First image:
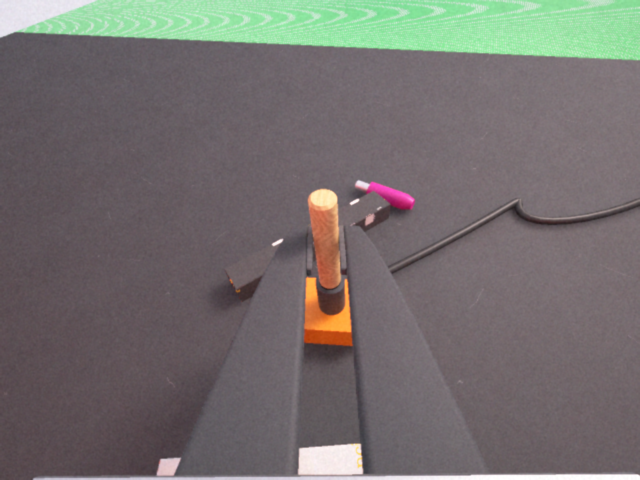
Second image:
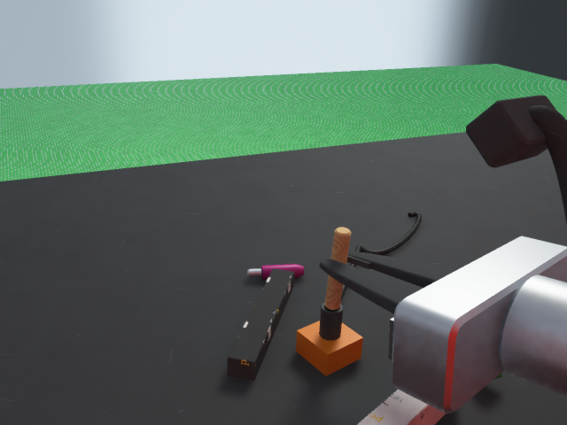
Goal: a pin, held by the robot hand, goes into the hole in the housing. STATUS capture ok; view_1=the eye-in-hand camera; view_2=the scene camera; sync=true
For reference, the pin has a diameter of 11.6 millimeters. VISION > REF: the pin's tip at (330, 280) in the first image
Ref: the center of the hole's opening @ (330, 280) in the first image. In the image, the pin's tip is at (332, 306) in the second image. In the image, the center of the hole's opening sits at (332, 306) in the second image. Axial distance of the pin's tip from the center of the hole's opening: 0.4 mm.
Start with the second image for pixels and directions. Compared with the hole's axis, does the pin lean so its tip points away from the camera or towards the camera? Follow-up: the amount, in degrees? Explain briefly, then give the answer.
If it were straight, the pin would be seen about 57° from end-on
It's seen about 55° from end-on
Its top leans 57 - 55 = 2° towards the camera, so its tip points away from the camera
Answer: Away, 2°
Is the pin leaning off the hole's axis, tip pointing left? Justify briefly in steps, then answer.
Tip at (332, 306)
50 mm back along its center line: (340, 248)
If it were straight, that would be at (337, 247)
The difference has a component of 3.5 px right
At about 1.42 px/mm, that's 3.5 / 1.42 = 2.5 mm
Its top leans asin(2.5 / 50) = 3° that way, so its tip points left
Answer: Yes
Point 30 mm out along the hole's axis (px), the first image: (327, 246)
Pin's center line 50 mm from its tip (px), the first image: (324, 222)
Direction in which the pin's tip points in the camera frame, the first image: [0.07, 0.60, 0.79]
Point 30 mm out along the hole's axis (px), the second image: (335, 272)
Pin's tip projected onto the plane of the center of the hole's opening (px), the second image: (332, 306)
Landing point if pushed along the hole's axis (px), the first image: (330, 280)
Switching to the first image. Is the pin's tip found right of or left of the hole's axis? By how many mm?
Right, 0.1 mm
